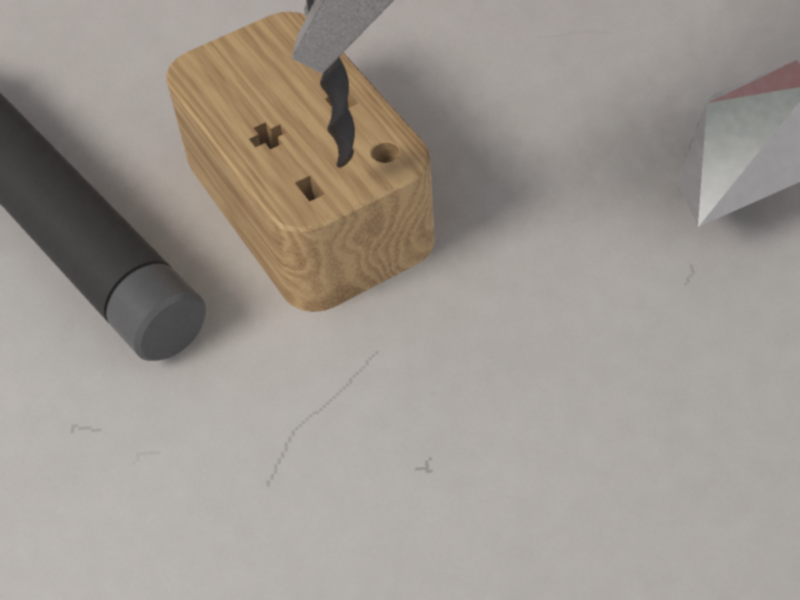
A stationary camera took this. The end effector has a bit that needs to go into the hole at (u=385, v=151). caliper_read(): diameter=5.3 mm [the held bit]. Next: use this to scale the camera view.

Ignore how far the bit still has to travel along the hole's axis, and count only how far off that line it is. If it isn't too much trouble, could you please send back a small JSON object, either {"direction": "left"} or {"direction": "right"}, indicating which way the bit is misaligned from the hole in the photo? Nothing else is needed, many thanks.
{"direction": "left"}
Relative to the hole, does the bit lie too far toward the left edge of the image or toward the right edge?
It lies too far toward the left edge.
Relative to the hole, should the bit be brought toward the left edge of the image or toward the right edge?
It should be brought toward the right edge.
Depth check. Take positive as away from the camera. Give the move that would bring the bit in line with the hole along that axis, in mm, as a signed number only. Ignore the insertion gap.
+7.8
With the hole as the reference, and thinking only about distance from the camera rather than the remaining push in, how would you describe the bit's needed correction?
Further from the camera
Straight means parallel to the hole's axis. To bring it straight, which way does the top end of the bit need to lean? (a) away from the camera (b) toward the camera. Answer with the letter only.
a
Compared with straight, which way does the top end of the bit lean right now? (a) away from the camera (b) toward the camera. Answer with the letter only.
b
